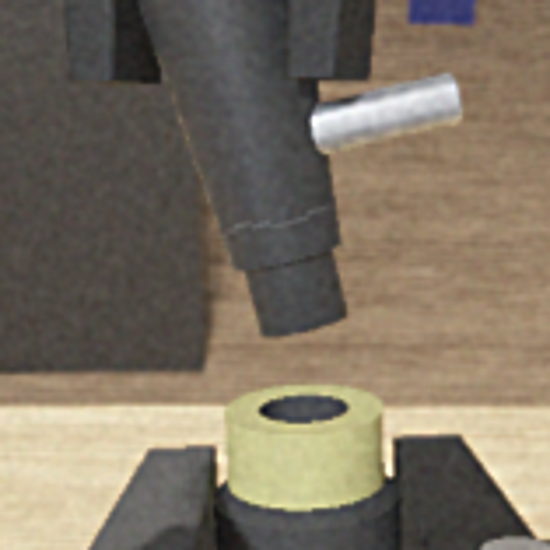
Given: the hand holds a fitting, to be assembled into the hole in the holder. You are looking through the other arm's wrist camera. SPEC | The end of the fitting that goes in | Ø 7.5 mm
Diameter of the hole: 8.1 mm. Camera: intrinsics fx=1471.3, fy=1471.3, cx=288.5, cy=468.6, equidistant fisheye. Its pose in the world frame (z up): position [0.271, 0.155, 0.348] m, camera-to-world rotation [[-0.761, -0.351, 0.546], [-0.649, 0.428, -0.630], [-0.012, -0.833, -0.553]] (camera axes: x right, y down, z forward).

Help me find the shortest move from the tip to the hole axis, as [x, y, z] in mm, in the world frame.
[6.3, -6.7, -2.1]
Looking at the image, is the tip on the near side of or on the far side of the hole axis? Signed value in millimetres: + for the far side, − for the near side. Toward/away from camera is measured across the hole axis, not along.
-9
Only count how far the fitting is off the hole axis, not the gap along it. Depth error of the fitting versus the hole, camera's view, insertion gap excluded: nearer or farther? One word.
nearer
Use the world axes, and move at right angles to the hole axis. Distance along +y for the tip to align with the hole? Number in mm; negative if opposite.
-7
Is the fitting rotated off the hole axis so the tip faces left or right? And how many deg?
11.5 deg right
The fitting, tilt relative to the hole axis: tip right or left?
right
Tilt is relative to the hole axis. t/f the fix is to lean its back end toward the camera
true
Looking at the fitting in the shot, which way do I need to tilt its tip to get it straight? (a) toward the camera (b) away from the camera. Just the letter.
b
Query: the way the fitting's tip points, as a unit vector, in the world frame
[-0.39, 0.11, -0.91]
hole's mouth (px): (303, 408)
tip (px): (305, 326)
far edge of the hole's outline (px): (303, 394)
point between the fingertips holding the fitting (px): (219, 81)
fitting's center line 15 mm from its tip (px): (260, 148)
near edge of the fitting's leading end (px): (304, 333)
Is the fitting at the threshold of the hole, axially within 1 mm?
no
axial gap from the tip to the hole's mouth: 10 mm
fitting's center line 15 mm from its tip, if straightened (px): (297, 144)
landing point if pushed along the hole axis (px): (309, 443)
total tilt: 13.6 deg
